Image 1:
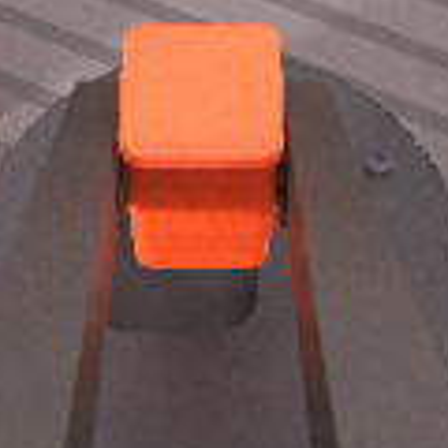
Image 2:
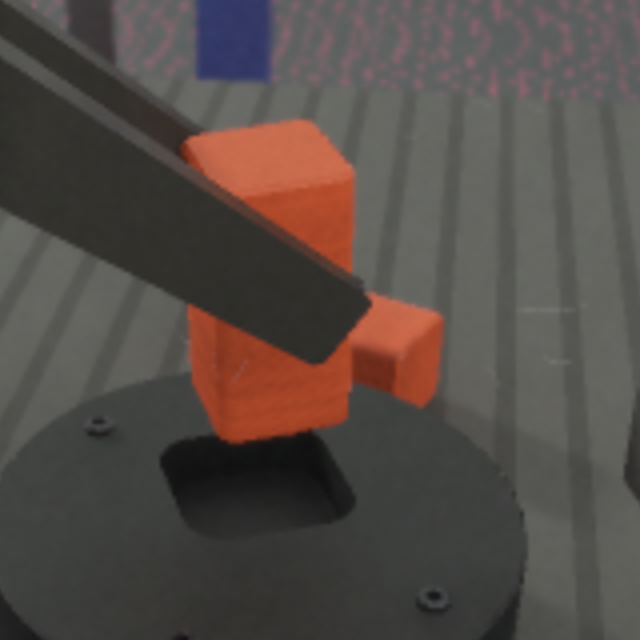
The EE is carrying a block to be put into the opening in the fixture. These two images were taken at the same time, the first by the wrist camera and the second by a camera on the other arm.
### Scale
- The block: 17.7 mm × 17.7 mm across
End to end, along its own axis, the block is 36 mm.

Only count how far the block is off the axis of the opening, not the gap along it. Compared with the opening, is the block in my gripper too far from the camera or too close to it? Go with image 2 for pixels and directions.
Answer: It's too close to the camera.
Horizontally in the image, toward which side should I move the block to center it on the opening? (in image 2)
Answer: The left.
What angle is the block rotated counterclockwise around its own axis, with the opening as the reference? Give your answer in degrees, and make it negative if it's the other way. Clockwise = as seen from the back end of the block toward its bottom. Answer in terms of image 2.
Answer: 0
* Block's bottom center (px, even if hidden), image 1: [201, 207]
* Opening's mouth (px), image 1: [173, 251]
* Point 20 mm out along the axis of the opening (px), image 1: [170, 196]
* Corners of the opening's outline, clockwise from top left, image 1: [92, 174], [255, 174], [258, 332], [85, 332]
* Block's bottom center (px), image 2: [268, 400]
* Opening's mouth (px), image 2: [255, 479]
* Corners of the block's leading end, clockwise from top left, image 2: [194, 379], [306, 359], [346, 423], [226, 445]
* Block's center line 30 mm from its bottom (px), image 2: [266, 197]
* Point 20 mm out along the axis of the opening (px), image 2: [259, 359]
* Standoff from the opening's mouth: 16 mm
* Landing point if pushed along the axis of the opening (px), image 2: [265, 496]
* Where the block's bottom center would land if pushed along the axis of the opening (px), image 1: [201, 250]
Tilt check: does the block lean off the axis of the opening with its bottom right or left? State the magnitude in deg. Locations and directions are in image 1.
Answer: 0°
